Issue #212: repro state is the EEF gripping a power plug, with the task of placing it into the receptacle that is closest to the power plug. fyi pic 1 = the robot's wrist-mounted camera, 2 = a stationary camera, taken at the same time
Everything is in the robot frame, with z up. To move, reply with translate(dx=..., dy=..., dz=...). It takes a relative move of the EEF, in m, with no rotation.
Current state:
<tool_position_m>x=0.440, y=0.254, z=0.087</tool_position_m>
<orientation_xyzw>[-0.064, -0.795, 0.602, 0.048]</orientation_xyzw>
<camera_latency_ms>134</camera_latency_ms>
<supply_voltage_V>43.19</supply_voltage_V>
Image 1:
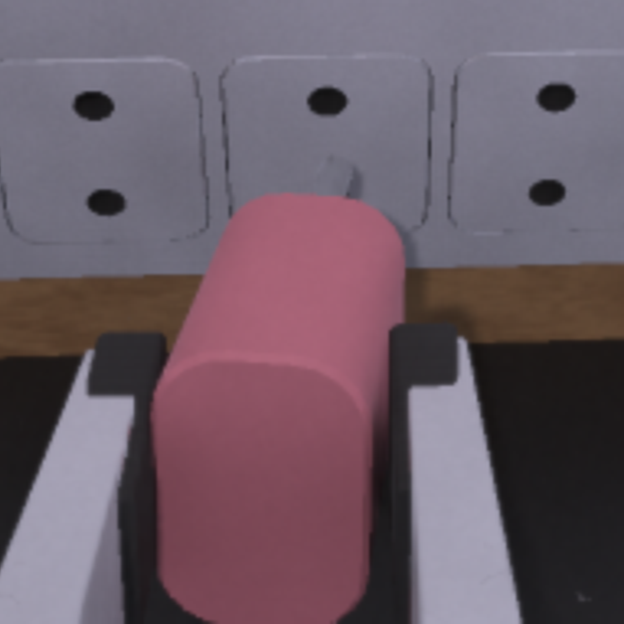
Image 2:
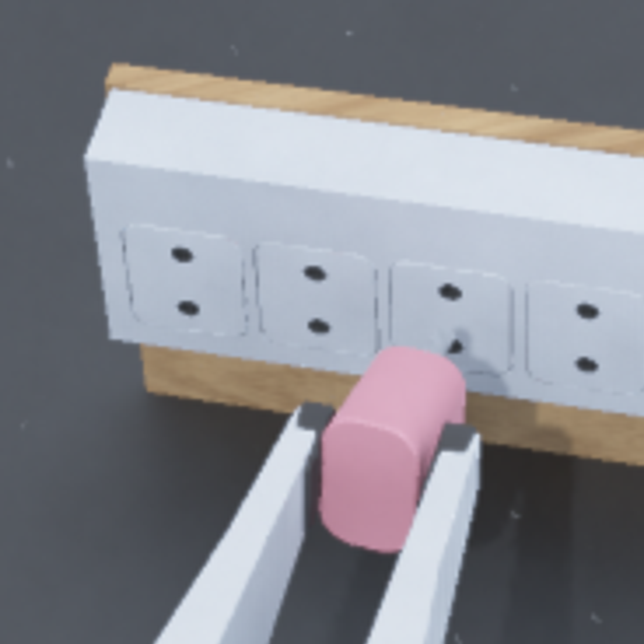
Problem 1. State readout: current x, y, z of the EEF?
x=0.440, y=0.254, z=0.087
